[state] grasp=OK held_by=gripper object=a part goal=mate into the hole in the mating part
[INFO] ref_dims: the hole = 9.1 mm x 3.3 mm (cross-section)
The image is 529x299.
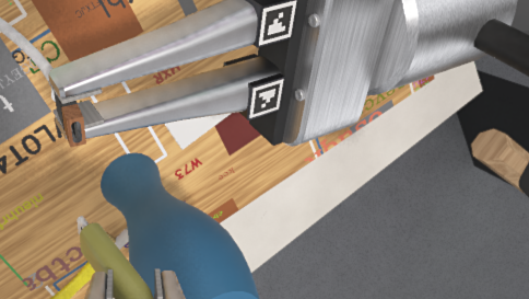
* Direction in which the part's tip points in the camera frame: [-0.54, -0.51, 0.67]
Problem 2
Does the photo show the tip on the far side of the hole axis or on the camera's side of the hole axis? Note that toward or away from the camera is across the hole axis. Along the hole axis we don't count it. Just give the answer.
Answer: Far side
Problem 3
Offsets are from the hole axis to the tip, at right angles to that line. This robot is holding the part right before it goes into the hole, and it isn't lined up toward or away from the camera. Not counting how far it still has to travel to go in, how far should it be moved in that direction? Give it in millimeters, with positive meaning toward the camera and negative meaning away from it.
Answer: +23 mm
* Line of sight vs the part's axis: 49 degrees
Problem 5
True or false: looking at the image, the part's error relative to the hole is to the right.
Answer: False
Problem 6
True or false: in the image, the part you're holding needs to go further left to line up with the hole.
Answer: False
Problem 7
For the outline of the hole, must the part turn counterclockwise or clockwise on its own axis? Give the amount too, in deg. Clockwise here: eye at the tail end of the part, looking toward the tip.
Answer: Counterclockwise, 3 degrees
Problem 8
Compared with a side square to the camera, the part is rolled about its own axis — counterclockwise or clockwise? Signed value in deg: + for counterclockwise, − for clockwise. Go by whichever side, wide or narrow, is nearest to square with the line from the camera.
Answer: -22
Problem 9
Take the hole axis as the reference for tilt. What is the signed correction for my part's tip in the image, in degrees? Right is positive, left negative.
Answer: 13°
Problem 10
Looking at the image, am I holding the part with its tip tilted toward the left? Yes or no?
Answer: Yes
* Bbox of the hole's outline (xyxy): [71, 121, 82, 143]
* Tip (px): (80, 224)
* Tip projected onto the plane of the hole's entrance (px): (68, 188)
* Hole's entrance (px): (76, 132)
